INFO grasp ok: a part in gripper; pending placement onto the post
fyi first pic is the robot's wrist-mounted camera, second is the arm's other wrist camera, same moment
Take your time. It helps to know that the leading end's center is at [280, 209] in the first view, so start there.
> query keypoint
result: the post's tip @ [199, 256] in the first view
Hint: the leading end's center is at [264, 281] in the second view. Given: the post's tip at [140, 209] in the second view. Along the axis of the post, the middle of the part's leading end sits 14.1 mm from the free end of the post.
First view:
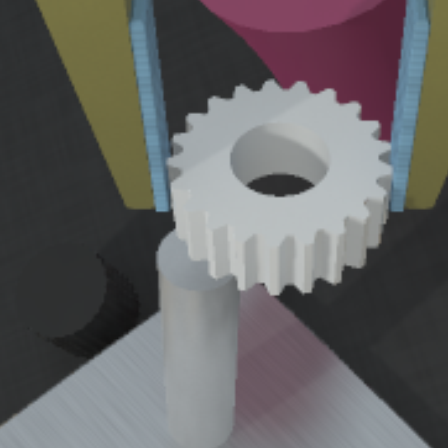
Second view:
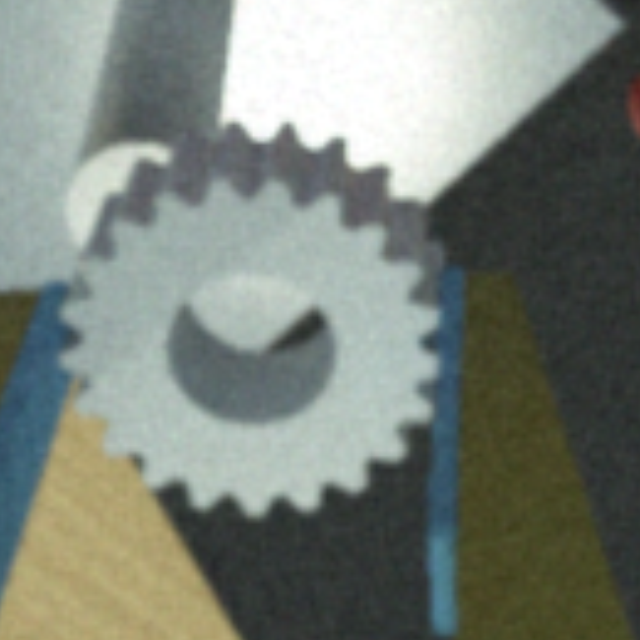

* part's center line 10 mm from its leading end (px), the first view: [280, 167]
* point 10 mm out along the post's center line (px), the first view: [199, 220]
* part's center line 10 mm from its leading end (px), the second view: [253, 338]
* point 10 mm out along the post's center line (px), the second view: [130, 261]
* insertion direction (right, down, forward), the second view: [-0.06, -0.34, 0.94]
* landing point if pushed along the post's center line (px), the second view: [270, 206]
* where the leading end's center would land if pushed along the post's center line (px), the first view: [275, 260]

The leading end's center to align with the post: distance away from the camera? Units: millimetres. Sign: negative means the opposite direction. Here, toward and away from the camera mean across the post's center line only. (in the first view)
+0.3

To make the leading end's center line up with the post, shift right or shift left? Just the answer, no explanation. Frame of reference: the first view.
left

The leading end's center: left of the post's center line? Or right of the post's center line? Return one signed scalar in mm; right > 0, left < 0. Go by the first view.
+12.4
